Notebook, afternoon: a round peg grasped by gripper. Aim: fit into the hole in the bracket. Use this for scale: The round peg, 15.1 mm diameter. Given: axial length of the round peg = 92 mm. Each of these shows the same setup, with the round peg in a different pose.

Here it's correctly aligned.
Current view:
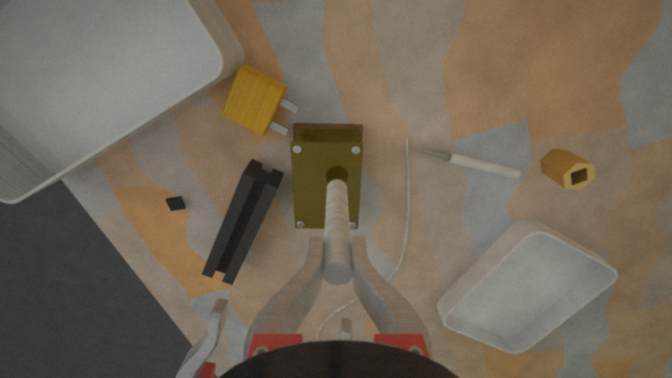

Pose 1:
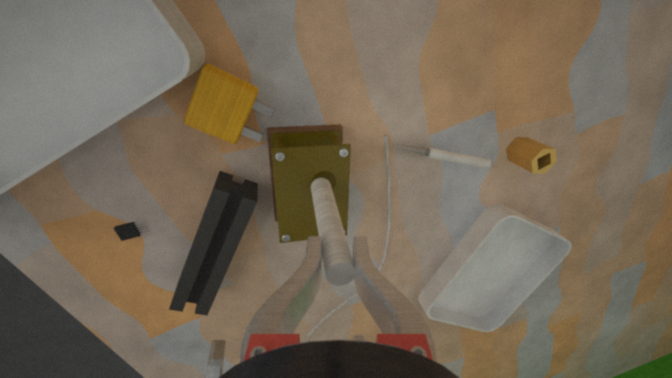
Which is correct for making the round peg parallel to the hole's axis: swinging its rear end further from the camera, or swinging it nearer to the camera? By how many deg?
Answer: 0°
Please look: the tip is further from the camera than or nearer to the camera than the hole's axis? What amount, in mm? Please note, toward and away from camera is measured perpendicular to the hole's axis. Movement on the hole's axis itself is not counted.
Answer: 1 mm further
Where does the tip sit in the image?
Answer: (320, 186)
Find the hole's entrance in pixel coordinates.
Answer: (324, 182)

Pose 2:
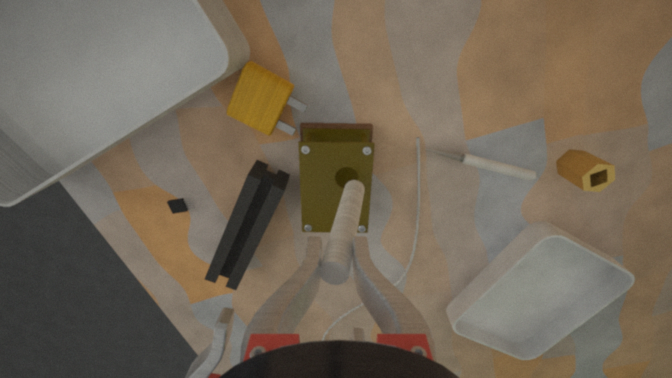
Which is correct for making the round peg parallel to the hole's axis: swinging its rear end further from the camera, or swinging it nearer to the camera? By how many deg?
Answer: 1° further
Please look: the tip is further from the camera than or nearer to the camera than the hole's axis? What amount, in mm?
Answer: 4 mm further
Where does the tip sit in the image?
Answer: (354, 189)
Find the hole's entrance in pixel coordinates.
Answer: (346, 177)

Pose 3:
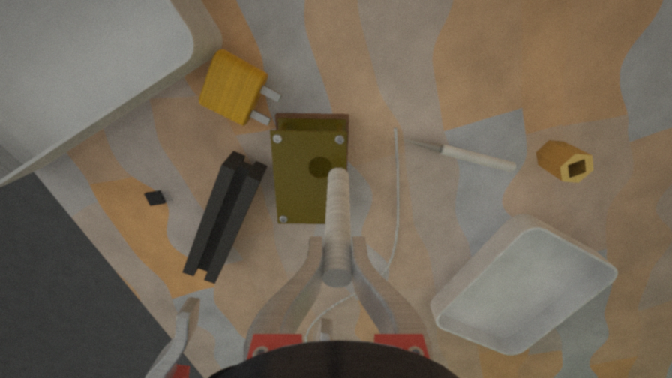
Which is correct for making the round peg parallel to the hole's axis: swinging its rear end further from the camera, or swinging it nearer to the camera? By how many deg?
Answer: 8° nearer
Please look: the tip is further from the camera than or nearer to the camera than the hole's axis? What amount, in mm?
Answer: 1 mm further
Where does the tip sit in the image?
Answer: (338, 176)
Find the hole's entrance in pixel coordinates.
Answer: (320, 167)
